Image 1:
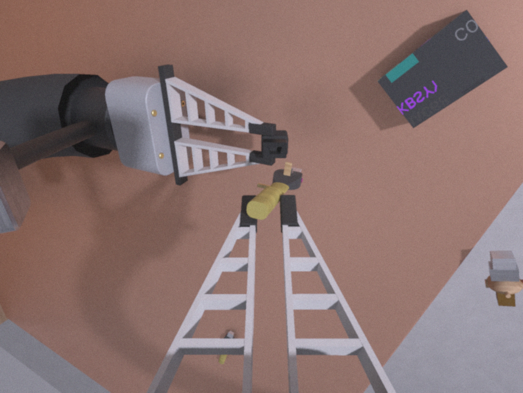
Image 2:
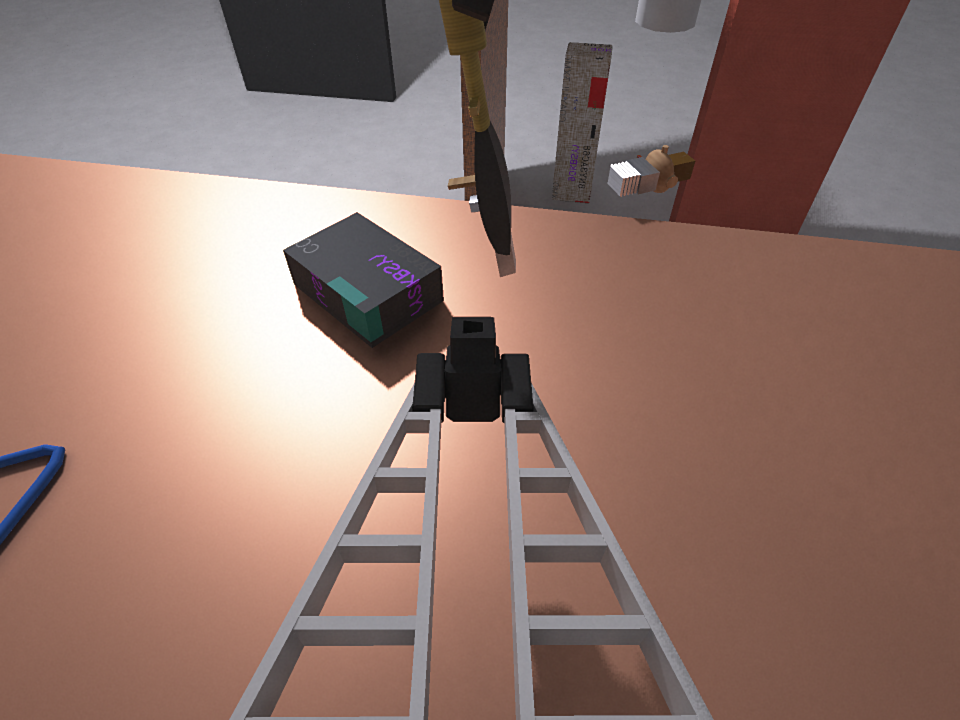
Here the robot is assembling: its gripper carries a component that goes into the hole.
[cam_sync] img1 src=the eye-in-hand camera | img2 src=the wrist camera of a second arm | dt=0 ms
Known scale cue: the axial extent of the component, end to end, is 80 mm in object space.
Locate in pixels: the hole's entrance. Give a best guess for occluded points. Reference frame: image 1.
[274, 150]

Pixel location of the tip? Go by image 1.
[295, 170]

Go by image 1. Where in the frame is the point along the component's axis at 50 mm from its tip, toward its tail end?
[275, 191]

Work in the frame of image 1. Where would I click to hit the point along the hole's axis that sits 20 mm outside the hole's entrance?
[275, 162]

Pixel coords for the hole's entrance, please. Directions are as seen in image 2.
[473, 326]

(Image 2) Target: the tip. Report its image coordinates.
[508, 268]

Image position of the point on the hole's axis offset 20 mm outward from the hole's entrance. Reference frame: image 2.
[473, 250]

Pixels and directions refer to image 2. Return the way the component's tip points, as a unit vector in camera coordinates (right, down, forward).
[0.19, 0.74, 0.65]

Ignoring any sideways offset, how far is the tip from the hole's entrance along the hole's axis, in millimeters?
12.2 mm

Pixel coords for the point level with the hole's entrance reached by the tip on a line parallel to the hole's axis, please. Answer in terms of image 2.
[507, 310]

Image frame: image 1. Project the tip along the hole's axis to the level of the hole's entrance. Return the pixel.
[293, 163]

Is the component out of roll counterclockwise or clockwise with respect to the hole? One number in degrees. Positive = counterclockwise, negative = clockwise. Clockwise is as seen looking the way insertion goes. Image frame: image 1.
-5

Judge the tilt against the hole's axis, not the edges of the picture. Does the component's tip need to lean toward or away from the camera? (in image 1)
It needs to lean toward the camera.

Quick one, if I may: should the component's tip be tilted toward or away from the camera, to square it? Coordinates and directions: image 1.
Toward

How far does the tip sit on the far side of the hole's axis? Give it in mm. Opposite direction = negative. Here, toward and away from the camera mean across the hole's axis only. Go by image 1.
11.6

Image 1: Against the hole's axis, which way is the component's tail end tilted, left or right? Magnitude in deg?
left, 15°

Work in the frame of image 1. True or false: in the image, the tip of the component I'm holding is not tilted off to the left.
True
